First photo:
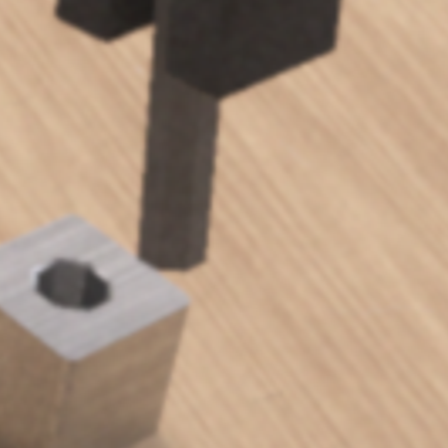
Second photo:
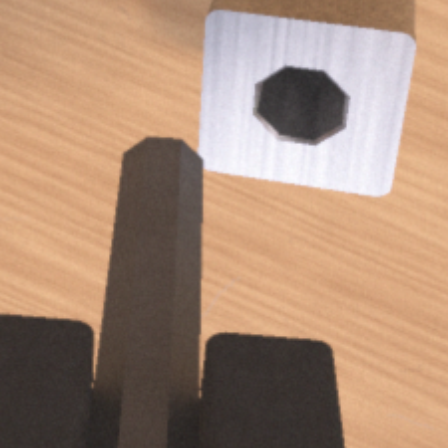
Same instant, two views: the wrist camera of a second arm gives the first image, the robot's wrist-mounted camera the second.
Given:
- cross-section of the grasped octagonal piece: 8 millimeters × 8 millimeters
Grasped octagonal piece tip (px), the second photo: (162, 169)
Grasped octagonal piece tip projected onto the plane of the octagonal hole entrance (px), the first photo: (151, 336)
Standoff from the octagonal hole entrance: 12 mm
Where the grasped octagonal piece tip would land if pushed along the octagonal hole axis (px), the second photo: (184, 96)
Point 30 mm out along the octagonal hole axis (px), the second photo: (270, 319)

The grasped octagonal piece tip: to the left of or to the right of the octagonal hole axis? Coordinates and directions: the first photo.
Right

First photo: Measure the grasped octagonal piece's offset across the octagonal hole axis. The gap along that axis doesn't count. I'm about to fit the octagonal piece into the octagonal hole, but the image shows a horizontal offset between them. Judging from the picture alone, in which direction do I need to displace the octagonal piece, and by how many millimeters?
Left, 11 mm.
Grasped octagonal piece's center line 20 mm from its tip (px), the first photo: (184, 100)

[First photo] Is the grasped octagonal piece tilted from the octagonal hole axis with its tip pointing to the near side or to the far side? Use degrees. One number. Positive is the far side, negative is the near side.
-4
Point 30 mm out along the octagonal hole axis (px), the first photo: (116, 77)
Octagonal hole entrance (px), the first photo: (72, 284)
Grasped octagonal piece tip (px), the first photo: (171, 253)
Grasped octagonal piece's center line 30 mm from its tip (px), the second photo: (143, 427)
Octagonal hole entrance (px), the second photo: (300, 106)

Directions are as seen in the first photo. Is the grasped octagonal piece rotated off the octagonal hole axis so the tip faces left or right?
Right

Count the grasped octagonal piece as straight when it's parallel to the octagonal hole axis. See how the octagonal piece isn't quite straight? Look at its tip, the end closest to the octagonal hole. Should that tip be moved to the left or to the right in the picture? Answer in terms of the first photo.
Left

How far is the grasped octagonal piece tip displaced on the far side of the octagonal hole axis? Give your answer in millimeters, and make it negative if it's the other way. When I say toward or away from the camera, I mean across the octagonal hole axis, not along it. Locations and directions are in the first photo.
-7

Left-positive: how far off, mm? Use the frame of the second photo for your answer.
12 mm

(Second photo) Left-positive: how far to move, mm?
-12 mm
